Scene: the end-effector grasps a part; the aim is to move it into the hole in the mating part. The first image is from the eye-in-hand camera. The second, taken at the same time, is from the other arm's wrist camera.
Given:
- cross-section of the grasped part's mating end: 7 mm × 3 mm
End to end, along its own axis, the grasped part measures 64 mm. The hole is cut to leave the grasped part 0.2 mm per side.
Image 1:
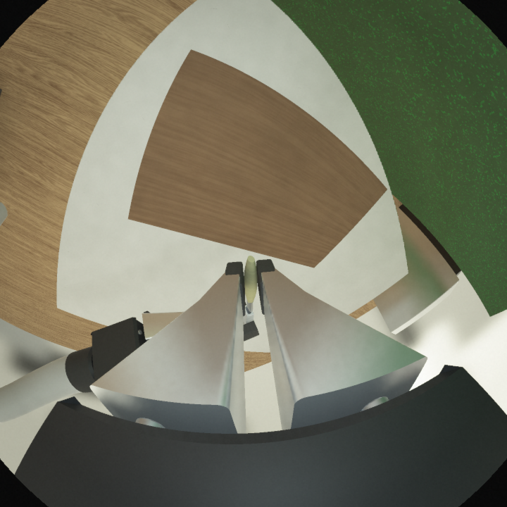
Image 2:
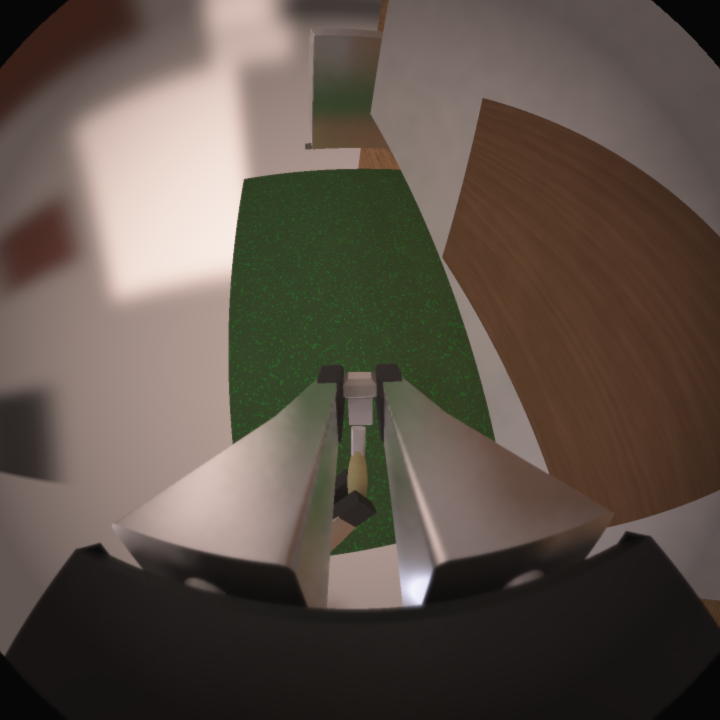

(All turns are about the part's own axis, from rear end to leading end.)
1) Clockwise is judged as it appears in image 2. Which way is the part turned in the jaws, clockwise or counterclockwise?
Clockwise

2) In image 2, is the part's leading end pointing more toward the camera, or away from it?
Toward
